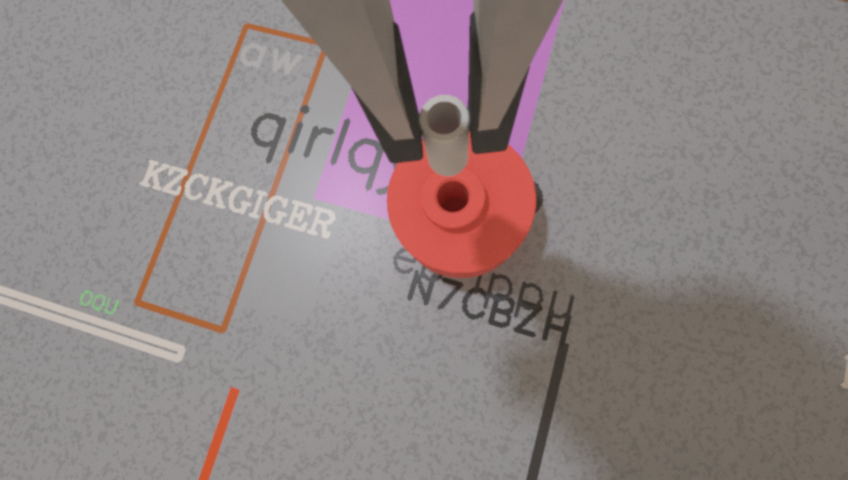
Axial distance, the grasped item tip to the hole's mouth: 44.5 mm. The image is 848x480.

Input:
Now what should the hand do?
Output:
It's lined up and straight, so push it straight in.
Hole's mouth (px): (452, 195)
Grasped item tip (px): (448, 156)
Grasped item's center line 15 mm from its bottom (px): (445, 136)
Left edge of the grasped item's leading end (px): (427, 157)
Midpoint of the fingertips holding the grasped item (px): (445, 135)
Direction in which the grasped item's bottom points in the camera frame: [0.06, 0.17, 0.98]
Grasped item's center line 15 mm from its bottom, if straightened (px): (445, 136)
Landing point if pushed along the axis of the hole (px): (452, 196)
